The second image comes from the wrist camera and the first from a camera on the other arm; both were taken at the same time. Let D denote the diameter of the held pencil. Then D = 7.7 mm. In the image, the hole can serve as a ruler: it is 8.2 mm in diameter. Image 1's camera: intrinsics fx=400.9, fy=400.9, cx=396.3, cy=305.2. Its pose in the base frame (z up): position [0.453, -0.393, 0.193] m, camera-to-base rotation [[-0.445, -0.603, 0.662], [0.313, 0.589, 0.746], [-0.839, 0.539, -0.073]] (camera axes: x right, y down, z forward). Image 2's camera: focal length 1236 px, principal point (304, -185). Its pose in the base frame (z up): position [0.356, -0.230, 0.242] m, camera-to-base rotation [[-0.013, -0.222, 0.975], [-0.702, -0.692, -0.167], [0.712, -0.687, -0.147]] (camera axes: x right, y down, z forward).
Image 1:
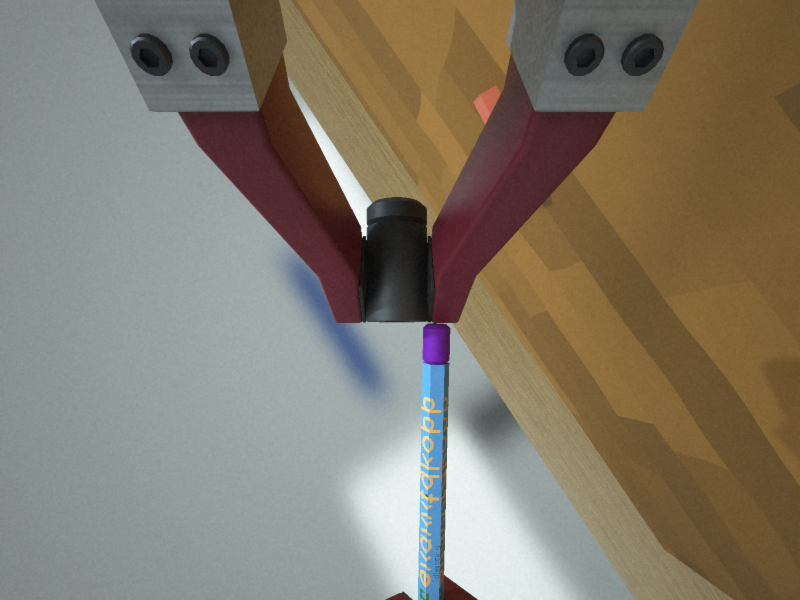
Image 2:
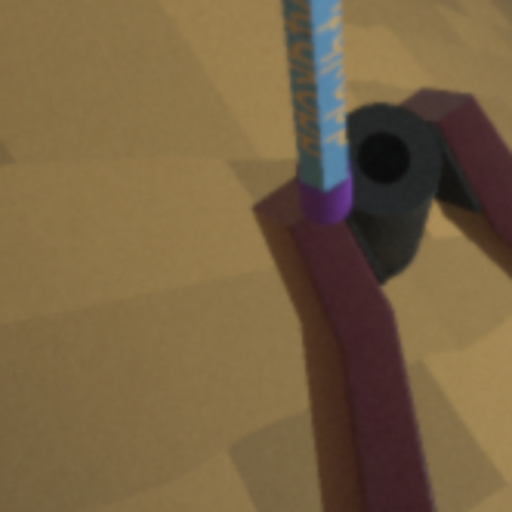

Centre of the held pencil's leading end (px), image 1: (436, 324)
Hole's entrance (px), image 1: (396, 321)
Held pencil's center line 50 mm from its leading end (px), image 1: (433, 493)
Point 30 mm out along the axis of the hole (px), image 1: (396, 428)
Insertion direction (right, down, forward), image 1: [0.00, -1.00, 0.07]
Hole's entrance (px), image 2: (383, 157)
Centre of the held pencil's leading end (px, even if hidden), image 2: (325, 203)
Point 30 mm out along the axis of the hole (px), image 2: (400, 71)
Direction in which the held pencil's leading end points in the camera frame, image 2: [0.05, 0.69, 0.72]
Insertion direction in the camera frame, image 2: [-0.02, 0.60, 0.80]
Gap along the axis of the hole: 1 mm
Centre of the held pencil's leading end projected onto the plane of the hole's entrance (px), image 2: (325, 204)
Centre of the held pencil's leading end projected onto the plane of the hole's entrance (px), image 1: (436, 321)

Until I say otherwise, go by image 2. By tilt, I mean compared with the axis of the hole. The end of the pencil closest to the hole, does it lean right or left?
It leans right.

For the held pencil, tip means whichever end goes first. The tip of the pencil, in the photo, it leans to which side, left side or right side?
right

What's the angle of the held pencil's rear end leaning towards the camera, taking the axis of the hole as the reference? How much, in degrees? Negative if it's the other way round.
-6

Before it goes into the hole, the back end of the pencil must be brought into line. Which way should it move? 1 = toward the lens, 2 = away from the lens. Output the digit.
1

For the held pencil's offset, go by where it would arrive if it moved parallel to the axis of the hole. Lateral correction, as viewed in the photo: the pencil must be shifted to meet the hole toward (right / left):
Right

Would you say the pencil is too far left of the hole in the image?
Yes

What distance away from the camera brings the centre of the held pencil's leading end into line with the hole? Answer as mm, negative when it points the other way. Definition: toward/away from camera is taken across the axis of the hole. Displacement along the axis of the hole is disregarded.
9

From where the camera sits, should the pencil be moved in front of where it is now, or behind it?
behind
